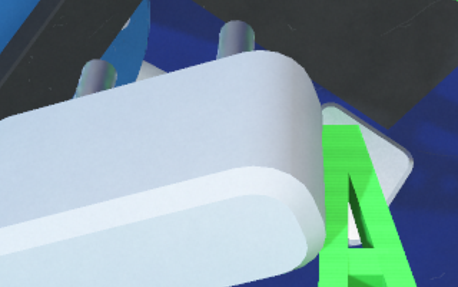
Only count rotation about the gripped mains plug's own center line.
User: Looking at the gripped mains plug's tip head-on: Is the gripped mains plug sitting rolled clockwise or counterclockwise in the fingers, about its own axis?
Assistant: Clockwise
